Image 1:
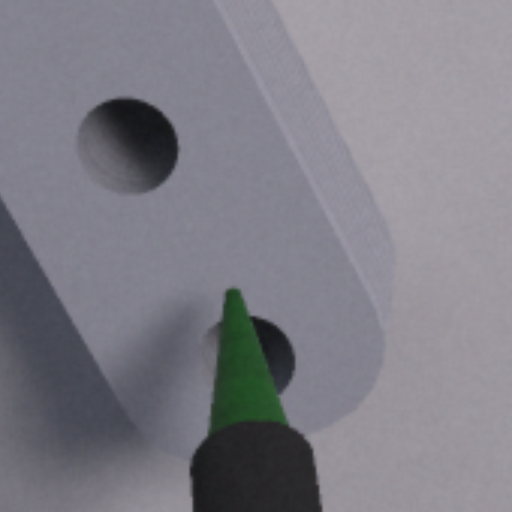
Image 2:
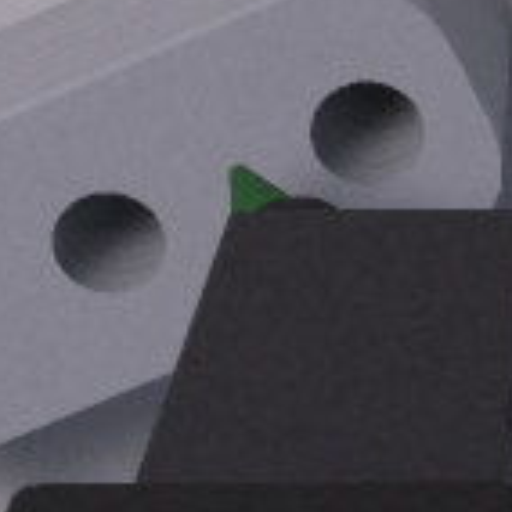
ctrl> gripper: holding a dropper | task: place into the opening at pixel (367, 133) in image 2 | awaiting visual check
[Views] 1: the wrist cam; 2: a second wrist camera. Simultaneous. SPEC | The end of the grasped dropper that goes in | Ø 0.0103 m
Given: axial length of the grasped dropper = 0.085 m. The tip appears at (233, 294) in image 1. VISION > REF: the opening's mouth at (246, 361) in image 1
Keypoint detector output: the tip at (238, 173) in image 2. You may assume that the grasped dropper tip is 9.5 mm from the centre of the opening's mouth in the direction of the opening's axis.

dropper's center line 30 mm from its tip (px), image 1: (252, 462)
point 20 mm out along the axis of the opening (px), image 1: (226, 427)
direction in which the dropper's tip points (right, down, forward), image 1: [-0.20, -0.56, 0.80]
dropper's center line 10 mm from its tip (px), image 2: (254, 201)
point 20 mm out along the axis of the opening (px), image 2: (350, 222)
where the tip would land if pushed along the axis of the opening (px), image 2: (250, 132)
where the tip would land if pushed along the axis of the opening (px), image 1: (242, 267)

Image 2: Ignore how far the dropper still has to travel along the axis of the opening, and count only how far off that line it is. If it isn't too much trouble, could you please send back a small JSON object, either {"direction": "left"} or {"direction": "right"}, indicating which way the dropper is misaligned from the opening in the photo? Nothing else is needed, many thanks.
{"direction": "left"}

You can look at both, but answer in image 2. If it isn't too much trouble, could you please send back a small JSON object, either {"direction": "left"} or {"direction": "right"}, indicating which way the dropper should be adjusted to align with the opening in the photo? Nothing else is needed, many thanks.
{"direction": "right"}

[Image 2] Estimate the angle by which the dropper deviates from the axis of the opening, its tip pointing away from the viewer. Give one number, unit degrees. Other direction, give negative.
14.4

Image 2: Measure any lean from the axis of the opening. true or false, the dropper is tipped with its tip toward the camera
false

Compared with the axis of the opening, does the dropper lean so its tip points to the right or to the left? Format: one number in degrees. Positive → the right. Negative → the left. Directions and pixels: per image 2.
-14.4

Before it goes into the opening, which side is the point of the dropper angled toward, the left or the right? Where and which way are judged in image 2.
It's angled toward the left.

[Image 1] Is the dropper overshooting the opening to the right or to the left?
left
